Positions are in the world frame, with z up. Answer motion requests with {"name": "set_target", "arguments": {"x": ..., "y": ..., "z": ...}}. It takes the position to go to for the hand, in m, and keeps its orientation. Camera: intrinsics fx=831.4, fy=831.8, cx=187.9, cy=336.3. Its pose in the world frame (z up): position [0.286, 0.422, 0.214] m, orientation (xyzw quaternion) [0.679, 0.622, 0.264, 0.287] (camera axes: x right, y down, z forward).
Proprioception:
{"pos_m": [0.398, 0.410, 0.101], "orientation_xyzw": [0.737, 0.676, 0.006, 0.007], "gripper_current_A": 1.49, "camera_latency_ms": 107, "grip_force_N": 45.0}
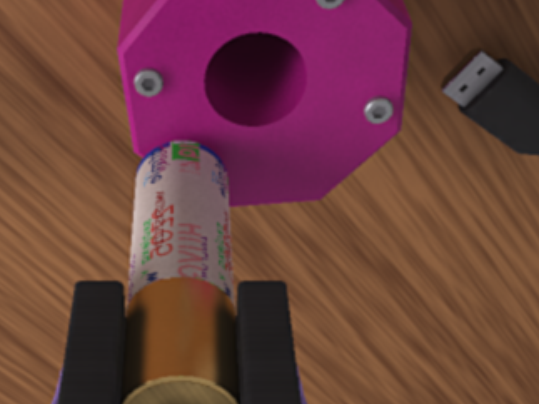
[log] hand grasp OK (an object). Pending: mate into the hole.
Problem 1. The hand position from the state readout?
[0.398, 0.410, 0.101]
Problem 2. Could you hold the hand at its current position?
{"name": "set_target", "arguments": {"x": 0.398, "y": 0.410, "z": 0.101}}
